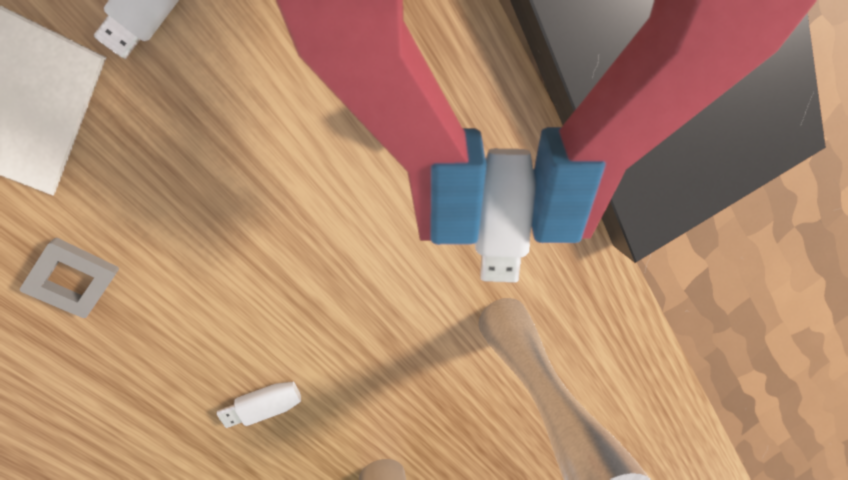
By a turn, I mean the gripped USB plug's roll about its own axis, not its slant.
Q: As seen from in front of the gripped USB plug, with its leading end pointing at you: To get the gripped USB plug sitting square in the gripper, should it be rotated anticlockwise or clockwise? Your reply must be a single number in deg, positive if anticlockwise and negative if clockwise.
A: -5
